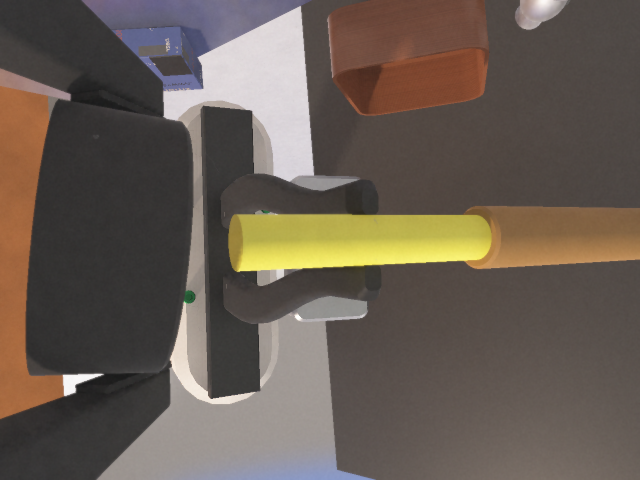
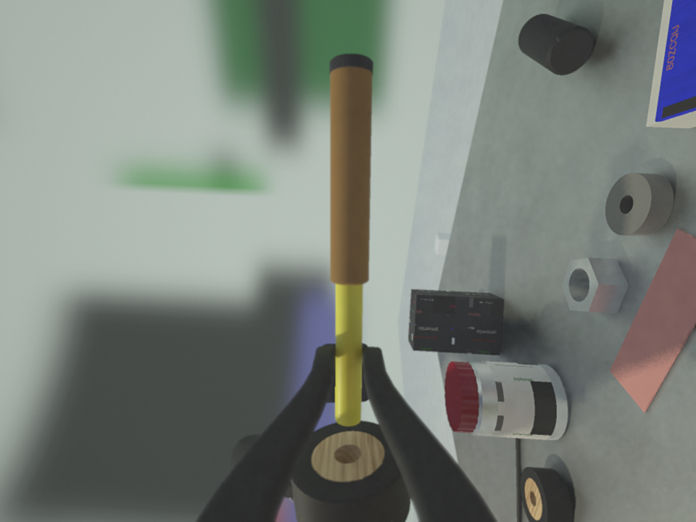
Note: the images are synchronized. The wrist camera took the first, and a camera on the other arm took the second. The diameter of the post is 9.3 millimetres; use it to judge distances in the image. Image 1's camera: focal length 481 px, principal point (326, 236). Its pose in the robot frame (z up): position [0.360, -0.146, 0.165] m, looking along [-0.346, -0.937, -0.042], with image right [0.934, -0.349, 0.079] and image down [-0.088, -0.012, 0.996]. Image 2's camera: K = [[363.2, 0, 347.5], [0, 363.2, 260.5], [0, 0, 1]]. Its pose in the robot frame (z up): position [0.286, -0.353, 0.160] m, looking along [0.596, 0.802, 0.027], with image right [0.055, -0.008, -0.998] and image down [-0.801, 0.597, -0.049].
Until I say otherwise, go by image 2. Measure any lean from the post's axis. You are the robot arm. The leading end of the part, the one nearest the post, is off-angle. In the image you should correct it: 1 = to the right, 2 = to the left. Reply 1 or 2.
1

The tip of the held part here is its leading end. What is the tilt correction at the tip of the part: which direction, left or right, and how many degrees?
Right, 6°
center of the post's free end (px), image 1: (235, 242)
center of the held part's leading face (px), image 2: (347, 453)

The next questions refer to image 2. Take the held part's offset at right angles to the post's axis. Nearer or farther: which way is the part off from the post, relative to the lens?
Nearer
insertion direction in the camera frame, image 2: [0.01, -0.99, -0.16]
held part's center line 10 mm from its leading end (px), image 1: (105, 240)
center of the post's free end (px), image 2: (348, 418)
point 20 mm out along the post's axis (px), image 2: (347, 468)
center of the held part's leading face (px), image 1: (170, 245)
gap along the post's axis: 9.2 mm
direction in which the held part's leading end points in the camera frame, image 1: [0.90, 0.09, 0.42]

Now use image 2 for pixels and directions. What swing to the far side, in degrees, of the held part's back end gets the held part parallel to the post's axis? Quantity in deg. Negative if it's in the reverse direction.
0
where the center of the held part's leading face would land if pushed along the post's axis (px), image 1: (226, 244)
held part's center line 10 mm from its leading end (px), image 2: (350, 479)

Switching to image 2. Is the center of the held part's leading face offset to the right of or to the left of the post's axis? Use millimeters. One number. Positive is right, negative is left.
0.0
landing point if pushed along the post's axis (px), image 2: (348, 429)

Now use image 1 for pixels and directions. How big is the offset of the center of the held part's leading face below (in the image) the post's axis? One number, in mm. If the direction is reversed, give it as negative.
0.2
